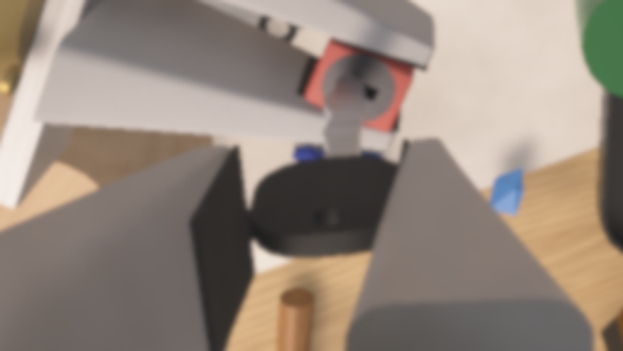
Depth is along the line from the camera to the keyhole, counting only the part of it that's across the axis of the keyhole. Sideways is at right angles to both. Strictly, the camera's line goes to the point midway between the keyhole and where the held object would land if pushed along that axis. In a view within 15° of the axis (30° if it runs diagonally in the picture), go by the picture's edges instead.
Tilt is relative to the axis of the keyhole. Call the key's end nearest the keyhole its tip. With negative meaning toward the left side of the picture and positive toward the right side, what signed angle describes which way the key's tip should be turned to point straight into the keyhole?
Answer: +5.4°

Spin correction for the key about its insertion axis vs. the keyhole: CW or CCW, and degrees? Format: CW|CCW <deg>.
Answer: CW 26.3

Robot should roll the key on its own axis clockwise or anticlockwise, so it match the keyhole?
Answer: clockwise

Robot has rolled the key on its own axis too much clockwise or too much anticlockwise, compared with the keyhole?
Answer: anticlockwise

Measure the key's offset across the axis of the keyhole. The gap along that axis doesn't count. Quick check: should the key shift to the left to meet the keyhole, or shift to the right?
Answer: It should shift to the right.

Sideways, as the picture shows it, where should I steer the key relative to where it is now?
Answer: Further right
